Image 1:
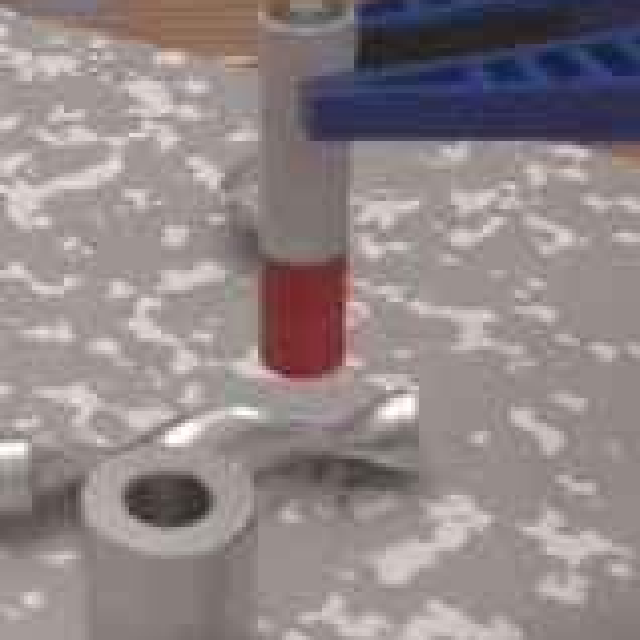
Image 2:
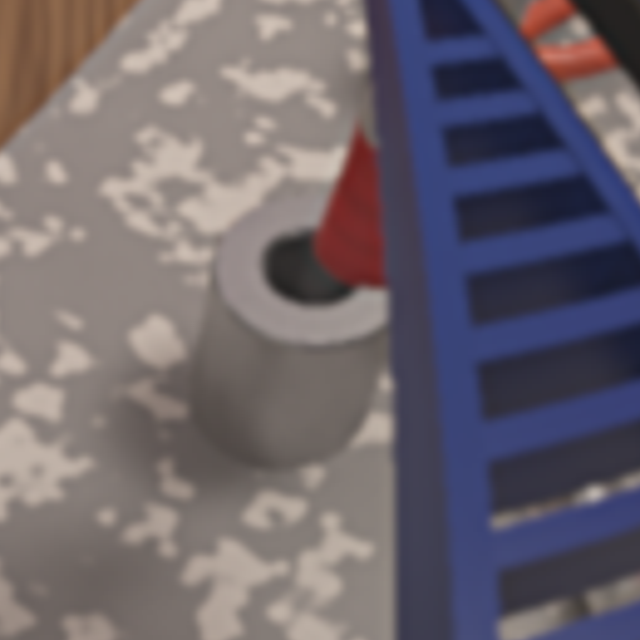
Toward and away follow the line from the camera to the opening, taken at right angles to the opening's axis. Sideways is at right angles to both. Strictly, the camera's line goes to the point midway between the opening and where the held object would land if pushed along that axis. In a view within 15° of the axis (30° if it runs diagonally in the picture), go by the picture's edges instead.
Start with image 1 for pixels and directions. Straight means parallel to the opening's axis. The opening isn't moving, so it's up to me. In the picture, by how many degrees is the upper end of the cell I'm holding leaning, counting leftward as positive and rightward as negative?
1.7°
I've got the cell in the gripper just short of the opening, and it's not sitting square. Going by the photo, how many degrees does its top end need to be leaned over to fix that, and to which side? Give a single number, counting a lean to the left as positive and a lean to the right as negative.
-1.7°
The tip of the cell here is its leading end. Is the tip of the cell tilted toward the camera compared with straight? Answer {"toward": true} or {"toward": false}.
{"toward": true}
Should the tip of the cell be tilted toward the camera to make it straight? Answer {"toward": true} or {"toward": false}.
{"toward": false}
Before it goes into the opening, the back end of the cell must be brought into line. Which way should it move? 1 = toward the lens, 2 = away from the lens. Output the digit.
1
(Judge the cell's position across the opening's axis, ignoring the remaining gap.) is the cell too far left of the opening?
no
